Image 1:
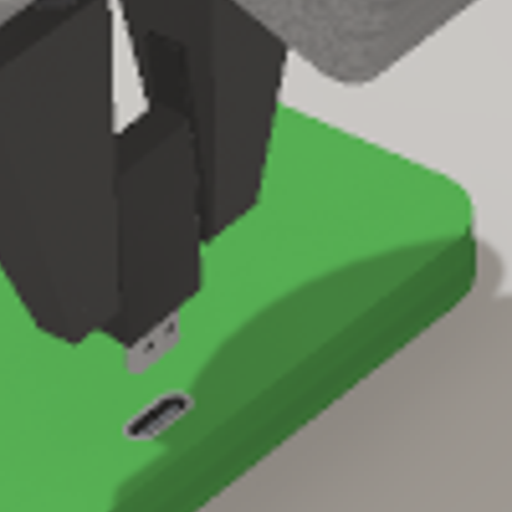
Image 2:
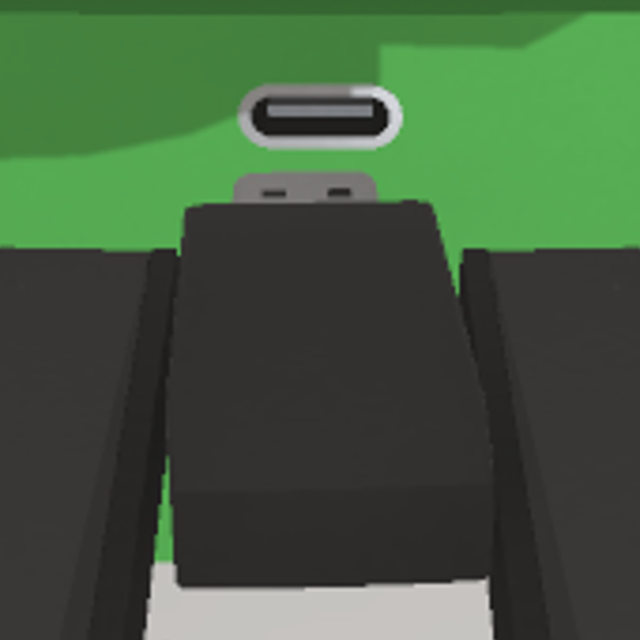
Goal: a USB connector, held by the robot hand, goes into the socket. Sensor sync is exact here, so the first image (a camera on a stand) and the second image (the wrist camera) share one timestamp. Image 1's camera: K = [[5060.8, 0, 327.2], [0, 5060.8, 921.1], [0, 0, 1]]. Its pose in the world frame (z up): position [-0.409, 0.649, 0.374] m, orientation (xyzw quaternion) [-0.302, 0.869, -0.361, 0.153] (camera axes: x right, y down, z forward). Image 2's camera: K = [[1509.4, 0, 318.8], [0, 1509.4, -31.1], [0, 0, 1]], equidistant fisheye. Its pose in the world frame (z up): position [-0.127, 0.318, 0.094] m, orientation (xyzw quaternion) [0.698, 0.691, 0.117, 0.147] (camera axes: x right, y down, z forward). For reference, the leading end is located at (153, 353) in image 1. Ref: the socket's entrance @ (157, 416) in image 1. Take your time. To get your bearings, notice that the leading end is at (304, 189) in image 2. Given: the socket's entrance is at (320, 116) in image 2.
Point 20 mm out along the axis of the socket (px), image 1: (145, 277)
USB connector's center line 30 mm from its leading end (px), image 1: (138, 159)
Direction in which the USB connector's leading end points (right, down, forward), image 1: [0.03, 0.63, 0.78]
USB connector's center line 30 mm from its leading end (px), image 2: (329, 495)
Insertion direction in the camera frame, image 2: [0.04, -0.37, 0.93]
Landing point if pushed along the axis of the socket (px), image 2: (311, 121)
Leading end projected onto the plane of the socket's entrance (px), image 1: (158, 412)
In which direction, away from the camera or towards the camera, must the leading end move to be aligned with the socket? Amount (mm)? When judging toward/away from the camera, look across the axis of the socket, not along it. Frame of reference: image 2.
Towards, 0.4 mm
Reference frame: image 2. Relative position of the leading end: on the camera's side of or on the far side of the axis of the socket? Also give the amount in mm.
Far side, 0.4 mm
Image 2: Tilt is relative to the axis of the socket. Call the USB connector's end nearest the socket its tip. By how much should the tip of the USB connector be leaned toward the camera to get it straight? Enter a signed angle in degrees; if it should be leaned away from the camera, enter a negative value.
6.0°
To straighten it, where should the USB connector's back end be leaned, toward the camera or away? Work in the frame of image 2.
It should be leaned away from the camera.
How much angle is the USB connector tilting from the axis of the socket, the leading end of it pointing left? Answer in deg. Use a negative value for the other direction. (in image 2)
4.2
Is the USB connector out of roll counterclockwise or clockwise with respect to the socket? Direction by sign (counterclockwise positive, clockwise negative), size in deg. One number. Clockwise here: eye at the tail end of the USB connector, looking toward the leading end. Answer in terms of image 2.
-0.9
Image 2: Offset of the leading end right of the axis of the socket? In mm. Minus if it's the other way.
-0.5
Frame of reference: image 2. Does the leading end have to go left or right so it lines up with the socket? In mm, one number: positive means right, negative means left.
0.5
